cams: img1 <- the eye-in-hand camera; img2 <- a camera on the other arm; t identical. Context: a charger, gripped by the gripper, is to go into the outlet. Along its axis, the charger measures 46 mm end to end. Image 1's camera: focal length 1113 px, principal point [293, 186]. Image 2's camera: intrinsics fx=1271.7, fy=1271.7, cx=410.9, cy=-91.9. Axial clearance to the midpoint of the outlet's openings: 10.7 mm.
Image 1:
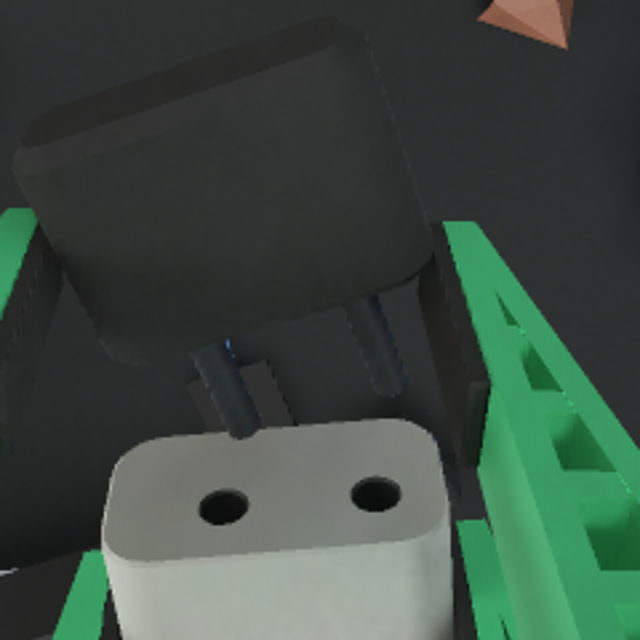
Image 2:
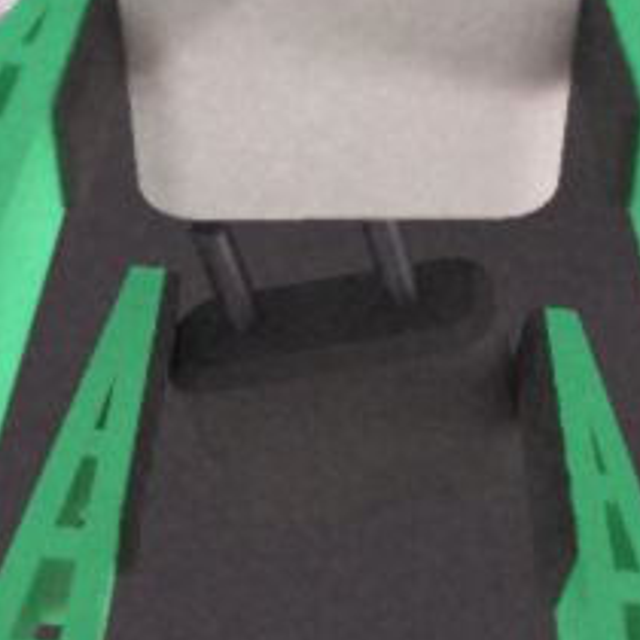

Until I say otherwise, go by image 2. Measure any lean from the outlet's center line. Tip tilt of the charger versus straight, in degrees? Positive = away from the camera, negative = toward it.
+2°

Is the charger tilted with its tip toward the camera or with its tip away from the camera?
It's tilted 2° with its tip away from the camera.

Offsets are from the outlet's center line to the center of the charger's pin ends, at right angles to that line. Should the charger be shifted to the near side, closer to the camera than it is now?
Yes

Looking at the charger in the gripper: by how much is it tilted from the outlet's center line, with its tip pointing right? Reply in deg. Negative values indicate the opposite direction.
-14

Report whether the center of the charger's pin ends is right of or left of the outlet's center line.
left

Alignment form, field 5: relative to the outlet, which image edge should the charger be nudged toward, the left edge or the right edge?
Right edge
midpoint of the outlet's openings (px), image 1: [299, 500]
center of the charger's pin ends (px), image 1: [319, 408]
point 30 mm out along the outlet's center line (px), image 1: [275, 296]
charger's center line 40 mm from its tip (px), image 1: [200, 129]
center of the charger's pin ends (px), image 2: [289, 208]
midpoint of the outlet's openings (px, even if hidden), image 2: [318, 161]
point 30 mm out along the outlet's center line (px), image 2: [320, 355]
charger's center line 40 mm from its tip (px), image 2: [370, 436]
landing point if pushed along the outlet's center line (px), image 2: [287, 135]
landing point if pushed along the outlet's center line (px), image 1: [326, 475]

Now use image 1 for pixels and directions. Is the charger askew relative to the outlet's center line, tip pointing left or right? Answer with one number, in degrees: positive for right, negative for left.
14

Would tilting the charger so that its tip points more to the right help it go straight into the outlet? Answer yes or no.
no
